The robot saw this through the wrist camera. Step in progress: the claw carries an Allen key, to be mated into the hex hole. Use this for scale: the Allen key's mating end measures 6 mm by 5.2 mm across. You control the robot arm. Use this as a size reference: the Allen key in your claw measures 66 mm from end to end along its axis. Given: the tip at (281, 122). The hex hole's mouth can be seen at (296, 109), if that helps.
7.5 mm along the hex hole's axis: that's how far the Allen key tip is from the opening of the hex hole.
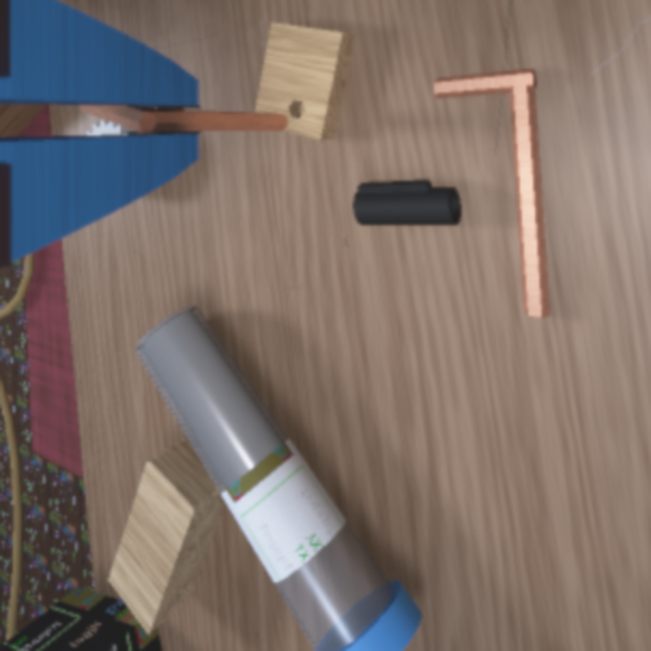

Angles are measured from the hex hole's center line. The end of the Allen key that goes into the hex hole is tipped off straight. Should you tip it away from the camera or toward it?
away
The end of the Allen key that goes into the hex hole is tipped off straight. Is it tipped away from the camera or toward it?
toward
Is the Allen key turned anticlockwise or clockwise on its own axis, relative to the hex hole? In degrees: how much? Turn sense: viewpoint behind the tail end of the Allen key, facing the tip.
Hard to tell from this view: probably between 23 degrees clockwise and 9 degrees anticlockwise. I'd look again from closer, or from another side.
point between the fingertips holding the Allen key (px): (186, 119)
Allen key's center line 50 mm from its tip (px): (175, 120)
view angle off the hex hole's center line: 30 degrees
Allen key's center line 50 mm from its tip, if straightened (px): (180, 123)
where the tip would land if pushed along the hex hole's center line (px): (293, 122)
